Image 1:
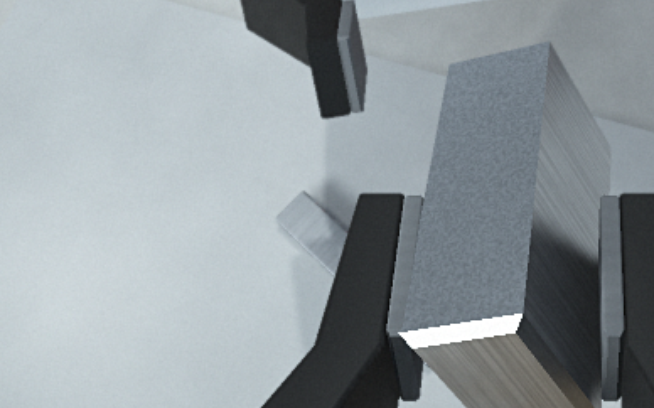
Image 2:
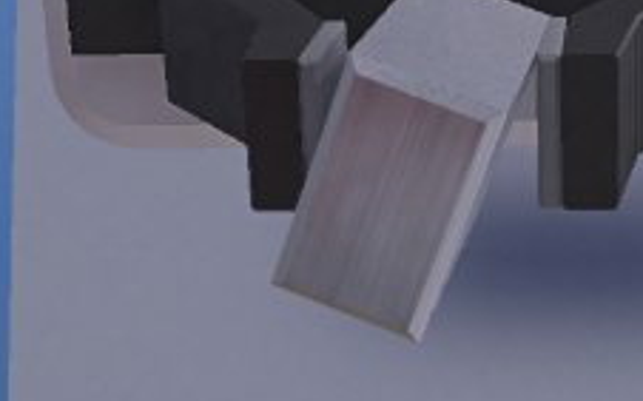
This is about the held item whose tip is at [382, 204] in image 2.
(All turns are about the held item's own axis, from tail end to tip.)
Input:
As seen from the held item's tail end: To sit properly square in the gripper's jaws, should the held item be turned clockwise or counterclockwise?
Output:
Clockwise
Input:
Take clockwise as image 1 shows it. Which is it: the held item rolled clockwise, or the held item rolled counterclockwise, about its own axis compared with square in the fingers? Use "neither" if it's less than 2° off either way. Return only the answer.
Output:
Counterclockwise
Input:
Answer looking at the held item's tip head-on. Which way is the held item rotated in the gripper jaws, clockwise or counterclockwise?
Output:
Clockwise
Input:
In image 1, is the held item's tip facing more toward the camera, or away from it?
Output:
Away
